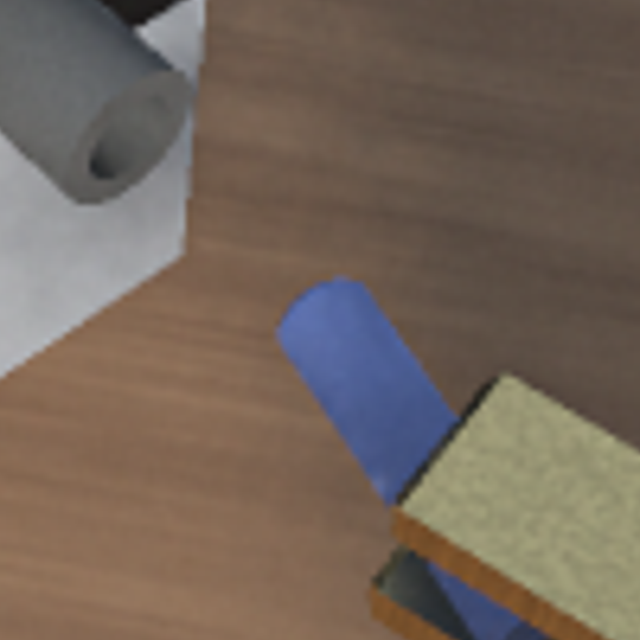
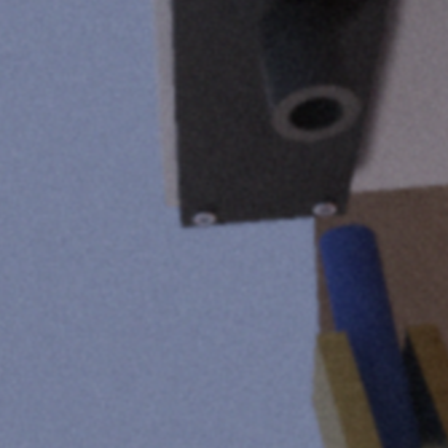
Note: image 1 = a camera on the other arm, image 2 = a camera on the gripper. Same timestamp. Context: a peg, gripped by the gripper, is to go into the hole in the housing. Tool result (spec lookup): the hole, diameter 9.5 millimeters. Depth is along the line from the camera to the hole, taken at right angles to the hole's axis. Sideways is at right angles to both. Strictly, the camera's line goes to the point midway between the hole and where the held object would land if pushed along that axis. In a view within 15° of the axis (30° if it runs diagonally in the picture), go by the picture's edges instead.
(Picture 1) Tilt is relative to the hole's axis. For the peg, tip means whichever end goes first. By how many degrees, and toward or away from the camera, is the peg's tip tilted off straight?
5.9 degrees, away from the camera.
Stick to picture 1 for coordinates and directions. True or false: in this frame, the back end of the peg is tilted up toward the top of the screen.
False
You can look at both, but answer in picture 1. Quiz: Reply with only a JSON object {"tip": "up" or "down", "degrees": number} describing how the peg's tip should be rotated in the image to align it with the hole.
{"tip": "down", "degrees": 12.2}
